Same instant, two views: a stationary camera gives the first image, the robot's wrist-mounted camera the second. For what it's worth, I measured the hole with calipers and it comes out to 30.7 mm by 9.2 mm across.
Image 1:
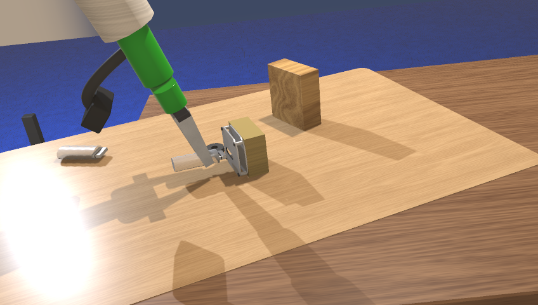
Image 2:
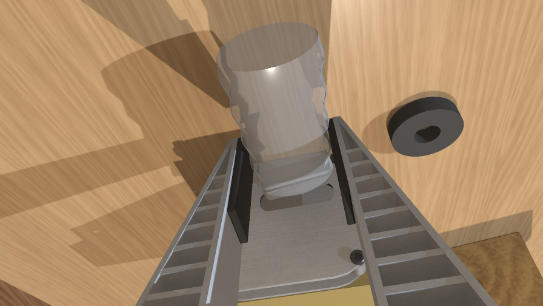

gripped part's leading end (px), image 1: [224, 154]
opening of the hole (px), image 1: [229, 153]
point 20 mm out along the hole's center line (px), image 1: [215, 157]
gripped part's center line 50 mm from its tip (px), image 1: [188, 161]
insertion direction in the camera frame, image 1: [0.92, -0.26, 0.30]
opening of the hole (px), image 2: [296, 196]
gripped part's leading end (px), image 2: [297, 186]
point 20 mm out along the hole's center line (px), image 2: [288, 168]
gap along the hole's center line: 7.0 mm
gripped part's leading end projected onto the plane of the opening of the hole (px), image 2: [300, 196]
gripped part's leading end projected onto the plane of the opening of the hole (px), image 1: [229, 152]

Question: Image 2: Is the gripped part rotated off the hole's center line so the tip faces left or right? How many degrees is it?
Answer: left, 1.9°

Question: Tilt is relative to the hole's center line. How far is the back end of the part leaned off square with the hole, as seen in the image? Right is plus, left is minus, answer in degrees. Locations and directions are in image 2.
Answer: 1.9°

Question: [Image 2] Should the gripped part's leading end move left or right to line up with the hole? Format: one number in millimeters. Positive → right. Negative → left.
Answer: -1.6

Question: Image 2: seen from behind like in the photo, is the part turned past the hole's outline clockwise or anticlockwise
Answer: anticlockwise

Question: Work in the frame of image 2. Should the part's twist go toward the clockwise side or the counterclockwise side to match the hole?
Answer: clockwise

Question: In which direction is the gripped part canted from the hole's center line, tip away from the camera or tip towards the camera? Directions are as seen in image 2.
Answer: away

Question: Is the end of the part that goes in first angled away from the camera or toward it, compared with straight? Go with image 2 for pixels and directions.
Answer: away

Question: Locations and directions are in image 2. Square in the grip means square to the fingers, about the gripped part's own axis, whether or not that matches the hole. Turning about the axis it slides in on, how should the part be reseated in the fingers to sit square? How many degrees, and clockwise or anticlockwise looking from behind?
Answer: 8.4 degrees clockwise

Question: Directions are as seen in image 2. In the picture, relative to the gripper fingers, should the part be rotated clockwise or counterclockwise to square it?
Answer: It should be rotated clockwise.
